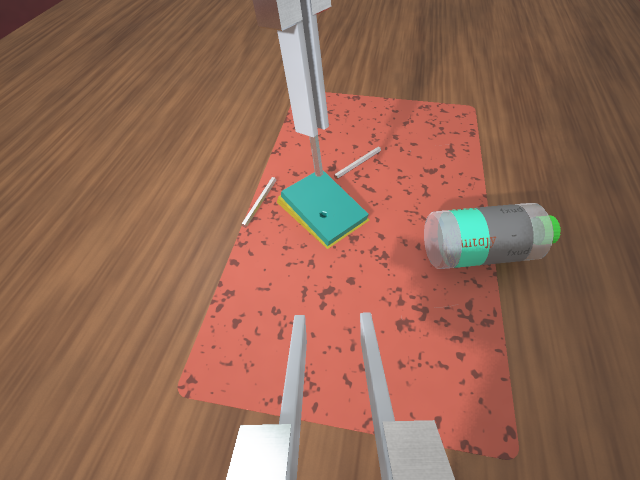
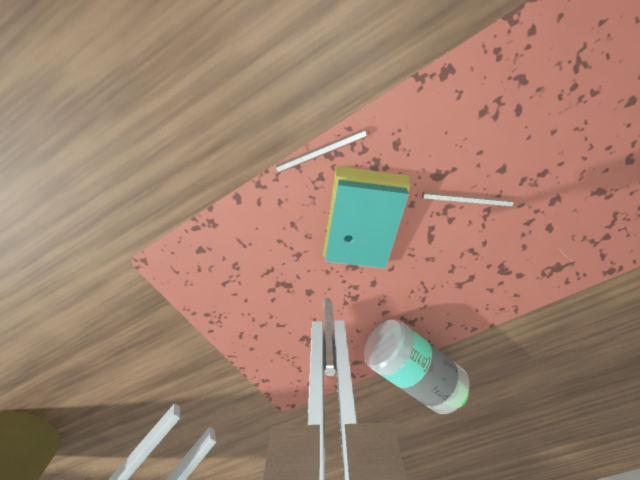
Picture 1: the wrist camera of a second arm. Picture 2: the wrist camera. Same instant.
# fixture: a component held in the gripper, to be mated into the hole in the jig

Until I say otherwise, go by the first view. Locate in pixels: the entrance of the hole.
(323, 214)
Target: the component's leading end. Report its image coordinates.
(319, 174)
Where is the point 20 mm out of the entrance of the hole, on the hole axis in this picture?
(326, 199)
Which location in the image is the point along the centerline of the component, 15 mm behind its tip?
(316, 155)
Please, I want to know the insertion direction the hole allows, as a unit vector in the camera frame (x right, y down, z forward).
[-0.10, 0.52, 0.85]
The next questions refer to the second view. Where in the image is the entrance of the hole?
(348, 239)
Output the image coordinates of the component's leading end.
(327, 301)
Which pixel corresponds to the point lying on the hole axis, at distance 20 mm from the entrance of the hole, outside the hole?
(349, 257)
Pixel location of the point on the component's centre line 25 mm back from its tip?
(328, 324)
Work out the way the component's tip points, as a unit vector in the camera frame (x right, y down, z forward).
[0.01, -0.33, 0.94]
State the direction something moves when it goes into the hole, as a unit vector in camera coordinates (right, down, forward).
[0.04, -0.61, 0.79]
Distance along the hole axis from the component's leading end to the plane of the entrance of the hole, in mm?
60.6 mm
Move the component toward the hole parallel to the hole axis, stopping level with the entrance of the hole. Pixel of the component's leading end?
(328, 239)
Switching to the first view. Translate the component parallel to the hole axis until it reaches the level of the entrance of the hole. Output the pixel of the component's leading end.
(312, 224)
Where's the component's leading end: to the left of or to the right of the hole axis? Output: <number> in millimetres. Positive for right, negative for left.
-7.8
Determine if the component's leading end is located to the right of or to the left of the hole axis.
left
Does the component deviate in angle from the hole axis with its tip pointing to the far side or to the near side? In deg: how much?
12 deg to the near side
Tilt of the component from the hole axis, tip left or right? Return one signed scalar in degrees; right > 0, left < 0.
14
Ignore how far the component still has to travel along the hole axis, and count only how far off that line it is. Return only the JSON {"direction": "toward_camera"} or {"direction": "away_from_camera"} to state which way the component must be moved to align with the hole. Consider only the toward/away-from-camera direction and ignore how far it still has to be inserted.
{"direction": "away_from_camera"}
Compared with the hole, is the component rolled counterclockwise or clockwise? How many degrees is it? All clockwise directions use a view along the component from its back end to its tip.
Unclear from this view: probably between 1 deg clockwise and 33 deg counterclockwise. A closer look or another angle would help.
